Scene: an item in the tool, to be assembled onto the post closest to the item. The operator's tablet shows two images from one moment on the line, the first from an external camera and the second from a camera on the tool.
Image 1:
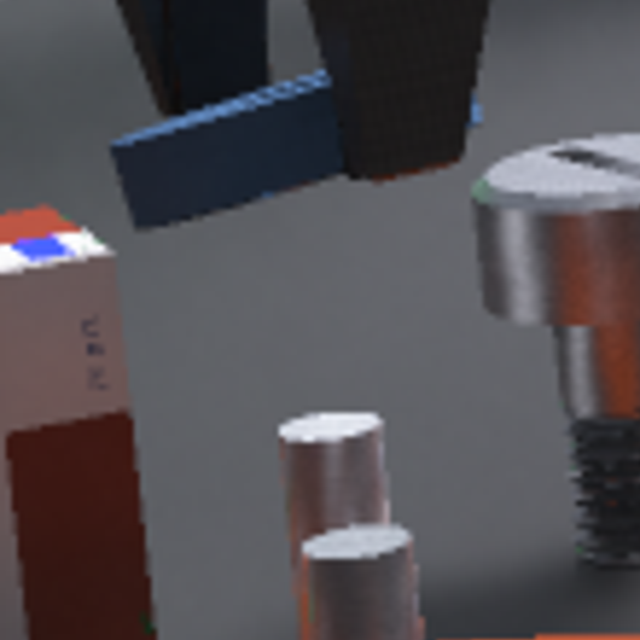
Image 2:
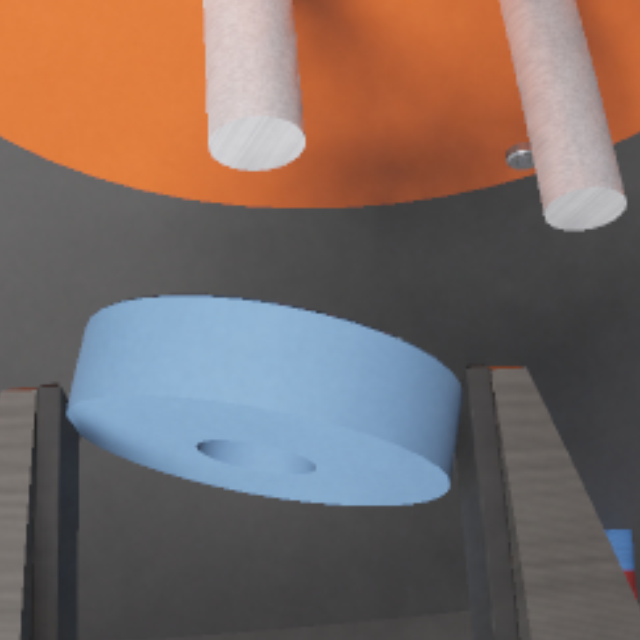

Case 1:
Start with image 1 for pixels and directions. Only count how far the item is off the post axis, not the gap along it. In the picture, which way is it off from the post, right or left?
right
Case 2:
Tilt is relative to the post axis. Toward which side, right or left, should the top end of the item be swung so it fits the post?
right
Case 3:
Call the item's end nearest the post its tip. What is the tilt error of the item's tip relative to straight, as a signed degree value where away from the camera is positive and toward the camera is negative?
-10°
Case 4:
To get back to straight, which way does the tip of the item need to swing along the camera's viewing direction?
Away from the camera
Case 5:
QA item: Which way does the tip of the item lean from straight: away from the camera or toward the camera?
The tip leans 10° toward the camera.
